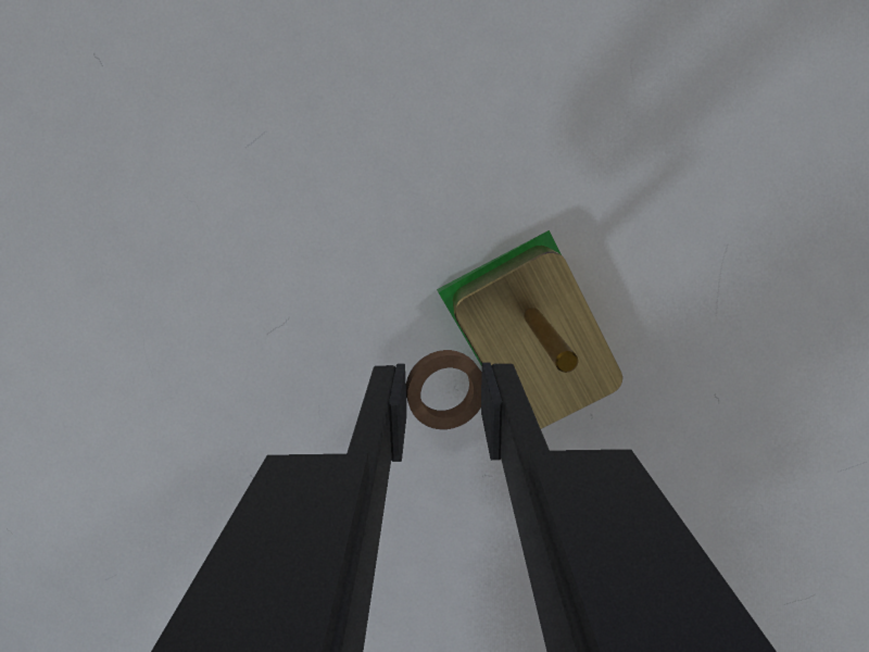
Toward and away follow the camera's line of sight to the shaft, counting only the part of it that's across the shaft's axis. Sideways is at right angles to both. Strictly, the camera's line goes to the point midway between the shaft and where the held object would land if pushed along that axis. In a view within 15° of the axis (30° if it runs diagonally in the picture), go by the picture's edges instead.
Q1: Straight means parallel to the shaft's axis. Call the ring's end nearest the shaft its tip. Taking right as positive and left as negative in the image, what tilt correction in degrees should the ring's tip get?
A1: 11°

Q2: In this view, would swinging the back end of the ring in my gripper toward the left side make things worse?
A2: No

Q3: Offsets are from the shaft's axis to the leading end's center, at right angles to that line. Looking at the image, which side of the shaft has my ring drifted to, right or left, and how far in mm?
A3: Left, 31.9 mm

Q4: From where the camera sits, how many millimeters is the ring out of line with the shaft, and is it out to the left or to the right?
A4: 31.9 mm, to the left

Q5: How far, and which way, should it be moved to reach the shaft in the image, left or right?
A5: 31.9 mm right
